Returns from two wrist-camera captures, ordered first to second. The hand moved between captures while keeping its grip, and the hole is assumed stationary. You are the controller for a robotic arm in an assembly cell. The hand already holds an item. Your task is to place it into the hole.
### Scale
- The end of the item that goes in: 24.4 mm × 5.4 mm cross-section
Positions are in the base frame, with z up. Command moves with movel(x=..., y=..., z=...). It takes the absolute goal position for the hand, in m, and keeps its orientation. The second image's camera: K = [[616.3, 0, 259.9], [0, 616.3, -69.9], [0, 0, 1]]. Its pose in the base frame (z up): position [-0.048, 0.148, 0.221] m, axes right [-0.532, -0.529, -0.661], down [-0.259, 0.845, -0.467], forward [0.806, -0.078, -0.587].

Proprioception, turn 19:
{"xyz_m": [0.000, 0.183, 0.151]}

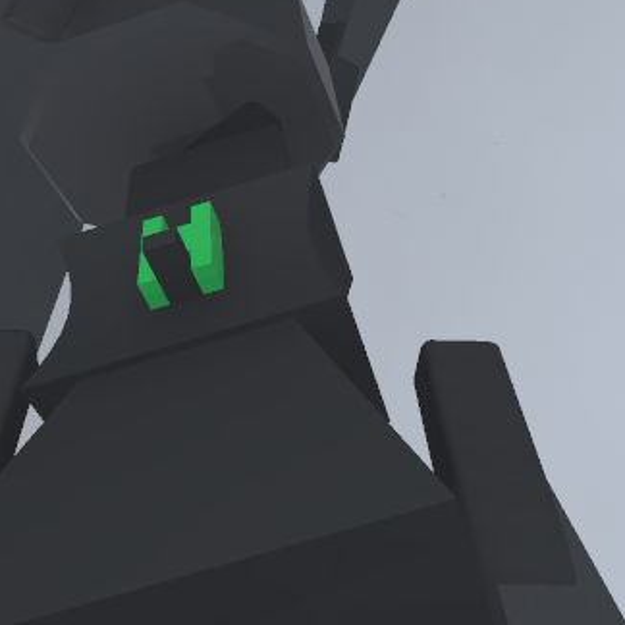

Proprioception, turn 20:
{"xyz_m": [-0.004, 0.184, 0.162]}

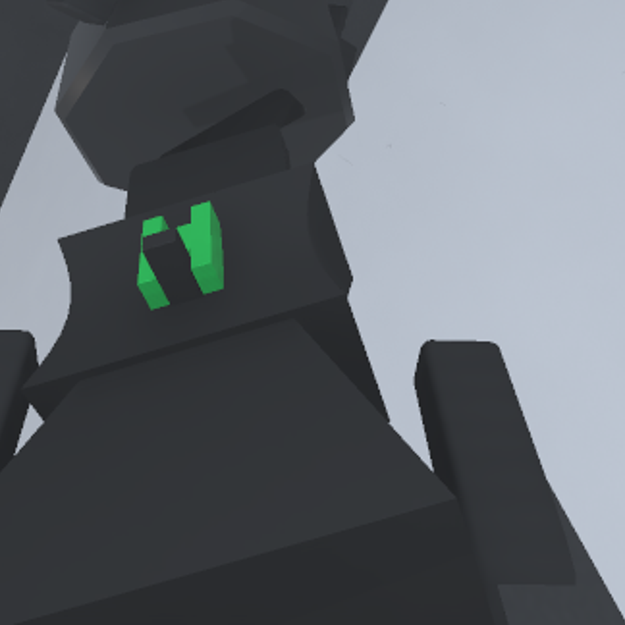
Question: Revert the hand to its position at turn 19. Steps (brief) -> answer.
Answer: Now at [-0.004, 0.184, 0.162]
Move by [0.004, -0.001, -0.011]
x: -0.004 + 0.004 = 0.000
y: 0.184 - 0.001 = 0.183
z: 0.162 - 0.011 = 0.151
Answer: movel(x=0.000, y=0.183, z=0.151)
